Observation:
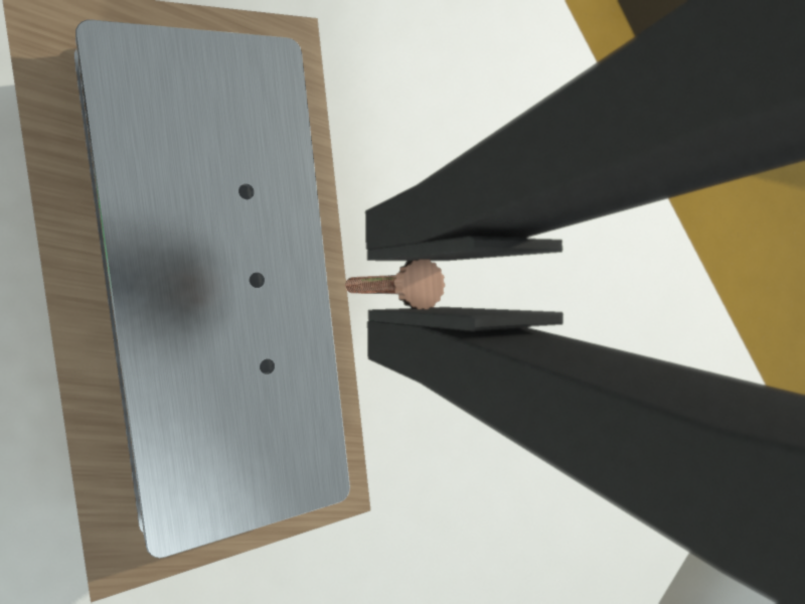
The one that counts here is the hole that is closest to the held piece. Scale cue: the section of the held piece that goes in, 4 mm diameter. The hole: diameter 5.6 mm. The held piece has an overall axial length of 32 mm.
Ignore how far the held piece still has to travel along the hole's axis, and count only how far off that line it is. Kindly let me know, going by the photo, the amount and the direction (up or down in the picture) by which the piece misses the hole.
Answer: Down, 2.3 mm
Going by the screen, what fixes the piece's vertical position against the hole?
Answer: Bring it higher
